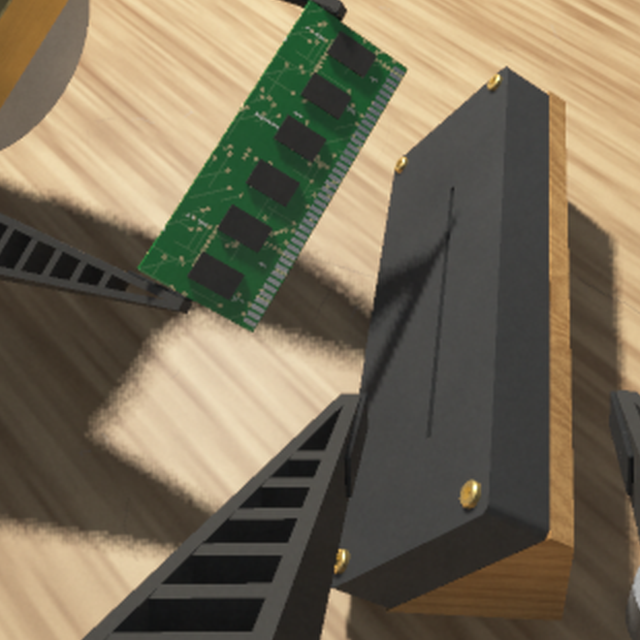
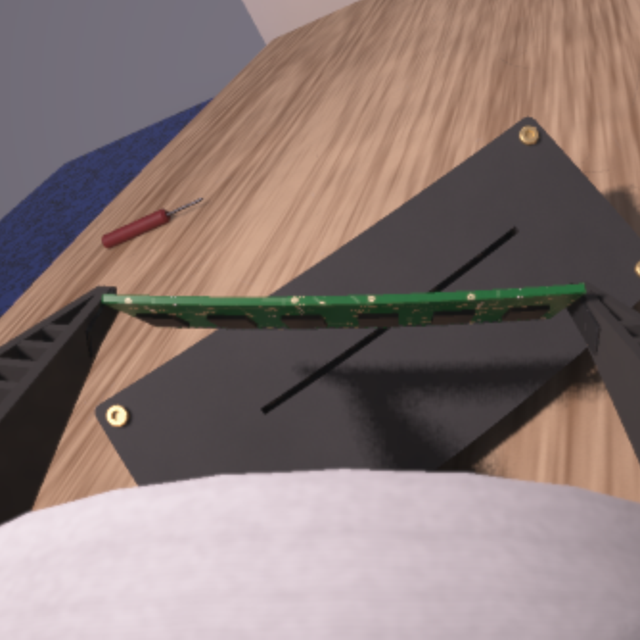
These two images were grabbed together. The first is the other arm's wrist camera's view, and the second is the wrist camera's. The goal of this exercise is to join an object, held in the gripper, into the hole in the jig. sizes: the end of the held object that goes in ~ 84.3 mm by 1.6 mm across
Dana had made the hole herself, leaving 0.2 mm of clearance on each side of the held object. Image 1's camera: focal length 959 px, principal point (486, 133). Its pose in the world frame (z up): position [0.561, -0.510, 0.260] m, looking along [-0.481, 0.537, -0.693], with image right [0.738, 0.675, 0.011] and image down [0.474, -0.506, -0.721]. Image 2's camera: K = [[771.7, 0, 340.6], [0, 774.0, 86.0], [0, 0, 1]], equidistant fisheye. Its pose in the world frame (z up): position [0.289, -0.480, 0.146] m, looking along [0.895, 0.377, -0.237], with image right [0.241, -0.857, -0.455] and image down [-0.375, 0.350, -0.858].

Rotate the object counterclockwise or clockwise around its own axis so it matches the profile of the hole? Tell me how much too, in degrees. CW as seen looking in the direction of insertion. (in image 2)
counterclockwise, 35.3 degrees
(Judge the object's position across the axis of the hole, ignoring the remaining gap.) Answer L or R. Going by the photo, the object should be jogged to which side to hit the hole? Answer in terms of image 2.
R
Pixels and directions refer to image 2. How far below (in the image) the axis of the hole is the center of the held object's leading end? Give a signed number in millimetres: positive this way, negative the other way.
9.5
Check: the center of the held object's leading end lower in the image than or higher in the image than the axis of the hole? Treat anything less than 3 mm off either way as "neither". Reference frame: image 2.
lower
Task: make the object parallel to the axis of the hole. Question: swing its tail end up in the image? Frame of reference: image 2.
yes
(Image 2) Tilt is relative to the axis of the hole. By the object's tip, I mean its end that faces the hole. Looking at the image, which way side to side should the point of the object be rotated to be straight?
Left
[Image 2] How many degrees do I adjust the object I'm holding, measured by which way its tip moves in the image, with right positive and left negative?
-3.9°
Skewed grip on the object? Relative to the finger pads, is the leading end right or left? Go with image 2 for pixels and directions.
right
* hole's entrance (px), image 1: (441, 298)
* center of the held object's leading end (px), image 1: (333, 194)
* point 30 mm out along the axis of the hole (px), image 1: (353, 251)
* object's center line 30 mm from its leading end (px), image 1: (239, 136)
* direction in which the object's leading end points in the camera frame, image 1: [0.78, 0.54, 0.33]
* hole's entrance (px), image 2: (396, 319)
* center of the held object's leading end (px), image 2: (350, 324)
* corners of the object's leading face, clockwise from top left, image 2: (166, 320), (540, 312), (540, 319), (166, 328)
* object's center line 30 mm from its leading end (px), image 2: (340, 303)
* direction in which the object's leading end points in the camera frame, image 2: [0.07, 0.42, 0.91]
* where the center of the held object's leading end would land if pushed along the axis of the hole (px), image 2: (349, 355)
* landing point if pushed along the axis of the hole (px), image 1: (444, 255)
